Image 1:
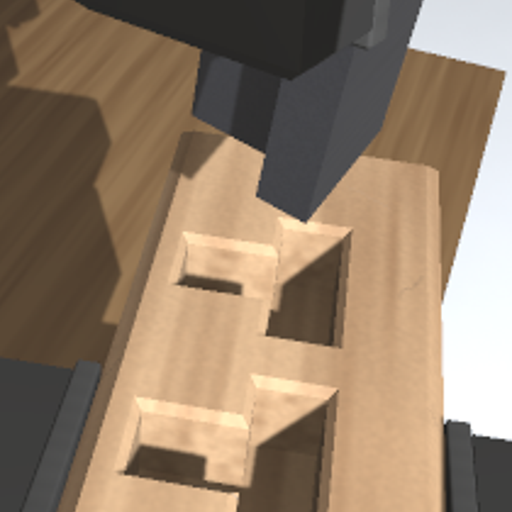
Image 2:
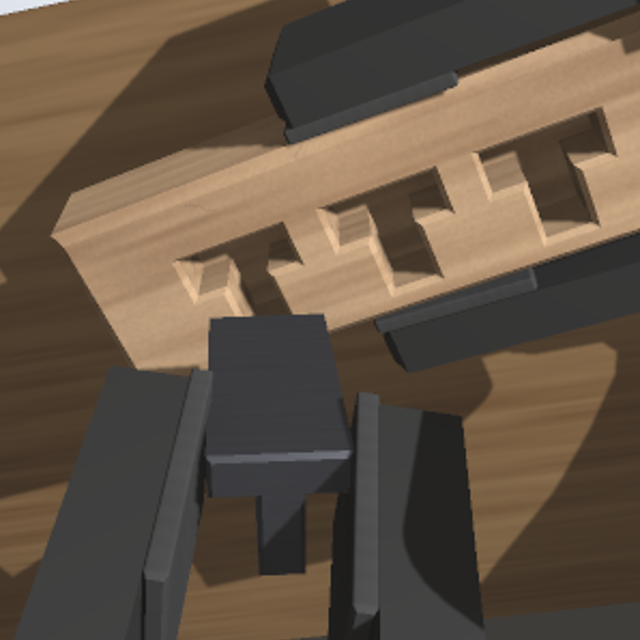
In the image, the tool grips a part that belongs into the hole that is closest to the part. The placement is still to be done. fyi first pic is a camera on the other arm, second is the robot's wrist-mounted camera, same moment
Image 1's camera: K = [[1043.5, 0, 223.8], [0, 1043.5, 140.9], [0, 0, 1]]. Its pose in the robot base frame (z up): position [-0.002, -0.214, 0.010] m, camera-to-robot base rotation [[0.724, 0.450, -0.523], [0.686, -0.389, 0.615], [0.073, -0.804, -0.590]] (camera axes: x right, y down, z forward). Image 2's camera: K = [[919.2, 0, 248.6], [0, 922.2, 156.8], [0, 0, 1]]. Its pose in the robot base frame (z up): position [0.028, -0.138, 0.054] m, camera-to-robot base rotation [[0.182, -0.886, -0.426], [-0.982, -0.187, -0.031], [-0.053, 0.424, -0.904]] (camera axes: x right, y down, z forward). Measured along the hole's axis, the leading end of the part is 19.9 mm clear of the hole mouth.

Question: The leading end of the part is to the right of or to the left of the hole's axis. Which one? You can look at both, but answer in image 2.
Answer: Right
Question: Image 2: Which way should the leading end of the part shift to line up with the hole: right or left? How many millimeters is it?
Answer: Left, 3.3 mm
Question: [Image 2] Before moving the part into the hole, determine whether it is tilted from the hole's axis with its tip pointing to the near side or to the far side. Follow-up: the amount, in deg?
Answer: Far side, 8°
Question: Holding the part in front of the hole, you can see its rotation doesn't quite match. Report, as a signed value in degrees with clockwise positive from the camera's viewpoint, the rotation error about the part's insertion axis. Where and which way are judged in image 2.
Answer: +22 degrees
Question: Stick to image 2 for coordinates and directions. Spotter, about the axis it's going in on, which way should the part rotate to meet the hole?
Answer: Counterclockwise
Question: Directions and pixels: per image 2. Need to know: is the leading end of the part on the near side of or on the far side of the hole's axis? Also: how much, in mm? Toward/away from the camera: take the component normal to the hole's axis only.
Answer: Near side, 1.4 mm
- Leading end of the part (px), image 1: (272, 141)
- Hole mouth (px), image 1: (260, 270)
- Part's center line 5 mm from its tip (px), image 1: (281, 102)
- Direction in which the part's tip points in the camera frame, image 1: [-0.13, 0.71, 0.69]
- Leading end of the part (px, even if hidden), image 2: (267, 364)
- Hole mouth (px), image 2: (251, 290)
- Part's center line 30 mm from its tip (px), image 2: (281, 512)
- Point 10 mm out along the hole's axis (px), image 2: (247, 327)
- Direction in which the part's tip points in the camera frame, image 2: [-0.03, -0.31, 0.95]
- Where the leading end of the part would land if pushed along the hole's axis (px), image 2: (272, 284)
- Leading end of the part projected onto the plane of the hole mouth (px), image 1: (254, 292)
